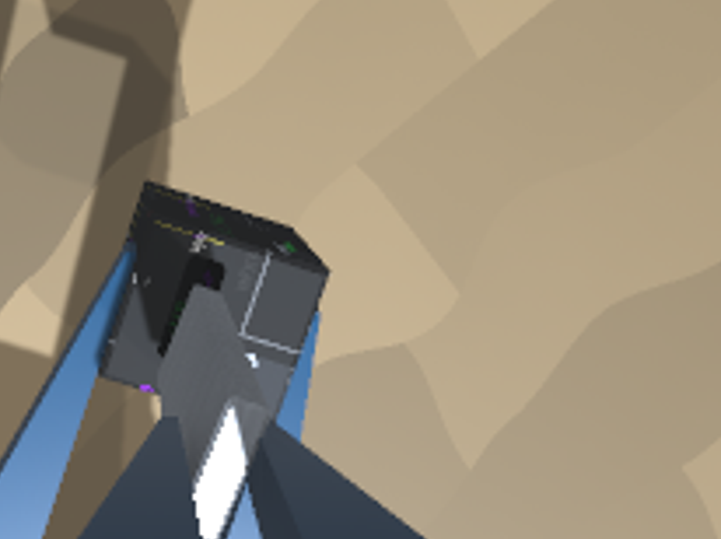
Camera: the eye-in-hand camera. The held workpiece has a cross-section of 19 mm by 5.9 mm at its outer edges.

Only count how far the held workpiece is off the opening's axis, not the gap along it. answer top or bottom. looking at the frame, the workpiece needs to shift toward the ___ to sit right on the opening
top

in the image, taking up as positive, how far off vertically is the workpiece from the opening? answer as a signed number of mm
-2.9 mm

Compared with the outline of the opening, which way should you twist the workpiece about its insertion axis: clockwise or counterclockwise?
Twist it counterclockwise.

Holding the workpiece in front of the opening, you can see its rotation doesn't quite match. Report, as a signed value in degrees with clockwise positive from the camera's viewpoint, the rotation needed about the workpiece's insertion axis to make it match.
-3 degrees

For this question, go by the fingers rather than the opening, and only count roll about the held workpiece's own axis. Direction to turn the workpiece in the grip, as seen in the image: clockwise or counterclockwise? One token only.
counterclockwise
